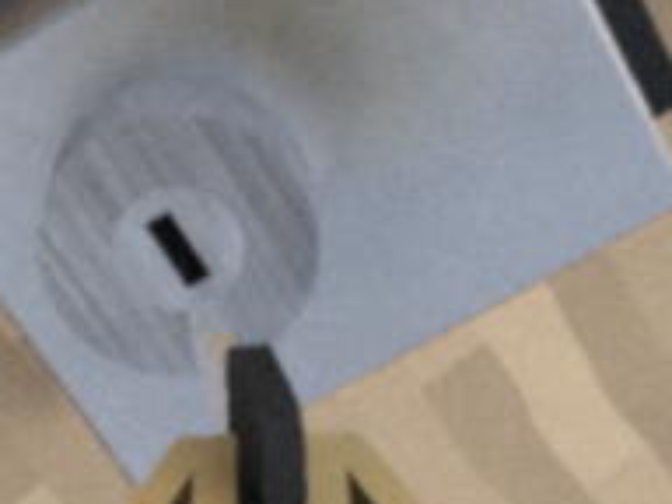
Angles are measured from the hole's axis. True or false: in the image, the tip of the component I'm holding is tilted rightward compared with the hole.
False
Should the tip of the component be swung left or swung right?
It should be swung right.
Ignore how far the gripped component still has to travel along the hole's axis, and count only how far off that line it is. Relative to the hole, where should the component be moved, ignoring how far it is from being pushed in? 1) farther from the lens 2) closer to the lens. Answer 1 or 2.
2
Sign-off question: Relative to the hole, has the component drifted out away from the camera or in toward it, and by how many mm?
Out away from the camera, 5.1 mm
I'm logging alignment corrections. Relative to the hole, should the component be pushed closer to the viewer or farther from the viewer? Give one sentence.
It should be pushed closer to the viewer.
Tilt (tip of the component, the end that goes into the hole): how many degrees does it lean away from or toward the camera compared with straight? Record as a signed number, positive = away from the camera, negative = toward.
4°
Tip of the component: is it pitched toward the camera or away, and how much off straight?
Away, 4°
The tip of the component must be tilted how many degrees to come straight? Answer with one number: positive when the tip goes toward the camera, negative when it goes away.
+4°
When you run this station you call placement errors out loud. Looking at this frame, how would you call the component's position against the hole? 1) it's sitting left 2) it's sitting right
2
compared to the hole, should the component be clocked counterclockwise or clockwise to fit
counterclockwise
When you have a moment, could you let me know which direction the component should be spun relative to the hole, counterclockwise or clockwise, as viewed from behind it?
Counterclockwise
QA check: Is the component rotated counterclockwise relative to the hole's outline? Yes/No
No
